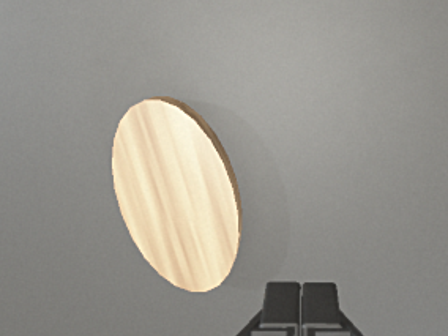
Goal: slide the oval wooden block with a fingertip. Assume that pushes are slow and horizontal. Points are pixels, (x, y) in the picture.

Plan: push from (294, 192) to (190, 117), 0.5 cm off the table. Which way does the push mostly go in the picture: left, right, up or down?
left

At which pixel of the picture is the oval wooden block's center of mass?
(180, 196)

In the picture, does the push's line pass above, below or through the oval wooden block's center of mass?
Above it

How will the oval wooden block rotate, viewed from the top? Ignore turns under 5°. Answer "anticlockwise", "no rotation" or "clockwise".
anticlockwise
